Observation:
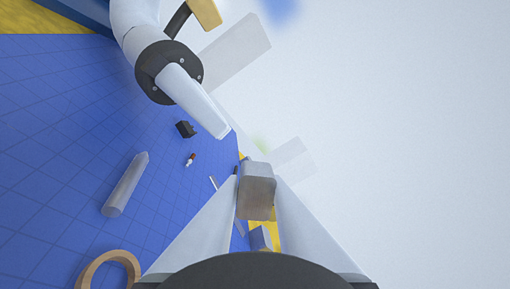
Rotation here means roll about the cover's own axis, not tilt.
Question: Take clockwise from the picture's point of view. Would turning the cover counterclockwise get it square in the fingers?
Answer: yes
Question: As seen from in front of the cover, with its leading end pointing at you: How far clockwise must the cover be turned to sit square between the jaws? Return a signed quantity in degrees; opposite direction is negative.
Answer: 8
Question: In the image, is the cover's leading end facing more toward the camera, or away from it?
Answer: away
